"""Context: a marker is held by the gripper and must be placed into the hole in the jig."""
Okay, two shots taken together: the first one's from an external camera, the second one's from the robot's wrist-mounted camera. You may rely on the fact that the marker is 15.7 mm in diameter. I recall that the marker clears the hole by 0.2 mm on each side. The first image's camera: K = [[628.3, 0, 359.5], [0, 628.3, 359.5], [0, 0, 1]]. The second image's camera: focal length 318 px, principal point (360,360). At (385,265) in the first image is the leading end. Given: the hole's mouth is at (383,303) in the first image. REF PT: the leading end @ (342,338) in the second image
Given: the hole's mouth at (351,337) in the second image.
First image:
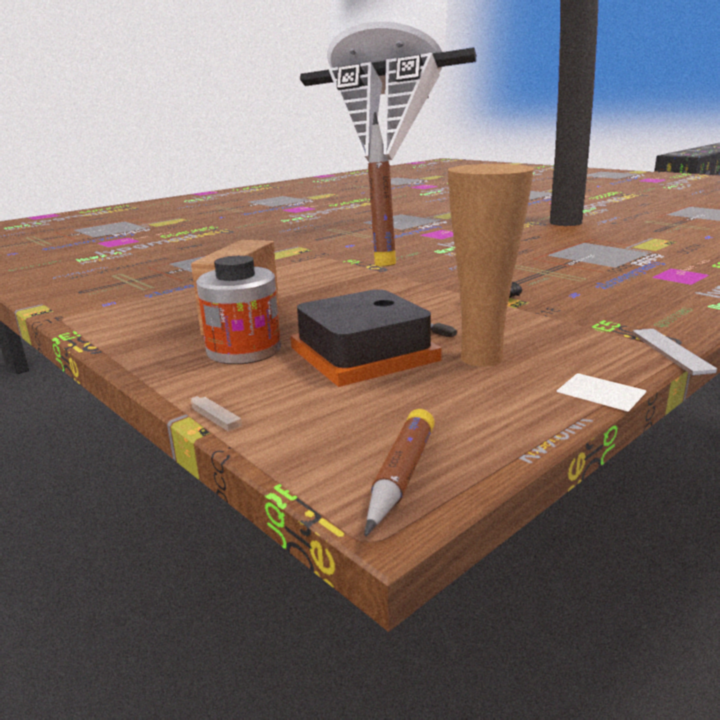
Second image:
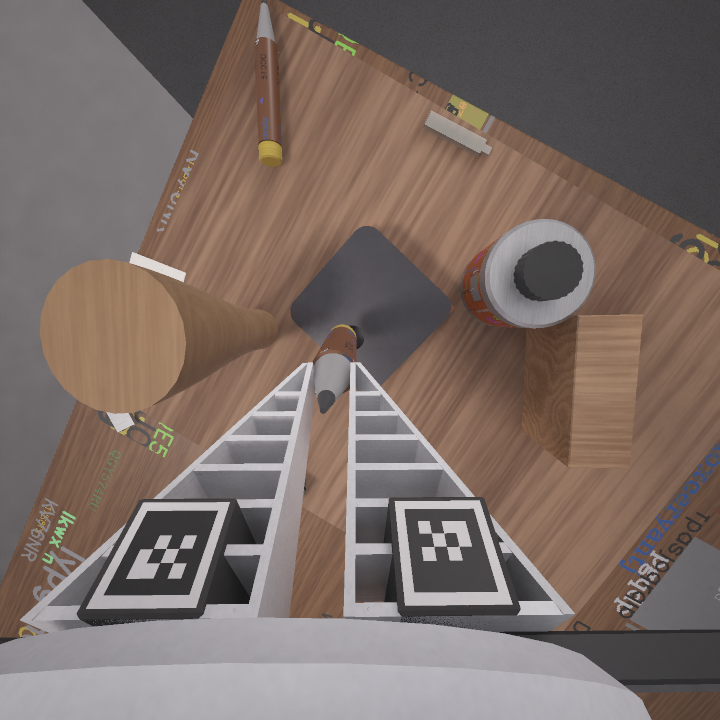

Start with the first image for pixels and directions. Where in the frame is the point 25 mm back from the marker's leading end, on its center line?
(383,230)
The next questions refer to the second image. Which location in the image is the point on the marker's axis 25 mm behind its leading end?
(340,346)
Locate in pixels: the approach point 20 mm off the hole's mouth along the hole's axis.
(348,339)
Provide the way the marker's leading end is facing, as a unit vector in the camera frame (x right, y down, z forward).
[-0.01, -0.22, 0.97]
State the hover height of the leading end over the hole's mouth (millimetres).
29.9 mm
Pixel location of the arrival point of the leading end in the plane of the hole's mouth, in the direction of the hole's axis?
(348,336)
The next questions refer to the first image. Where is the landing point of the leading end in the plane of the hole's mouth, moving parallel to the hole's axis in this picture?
(386,303)
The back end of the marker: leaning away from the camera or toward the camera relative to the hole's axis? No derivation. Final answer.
away
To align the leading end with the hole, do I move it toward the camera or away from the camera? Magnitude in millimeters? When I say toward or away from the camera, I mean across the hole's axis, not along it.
away, 1.8 mm
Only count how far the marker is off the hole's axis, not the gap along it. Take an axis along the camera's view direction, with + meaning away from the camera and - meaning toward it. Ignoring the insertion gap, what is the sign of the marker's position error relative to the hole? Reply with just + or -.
-
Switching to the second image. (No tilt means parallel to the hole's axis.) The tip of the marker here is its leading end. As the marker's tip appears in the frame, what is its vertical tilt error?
Tip tilted up
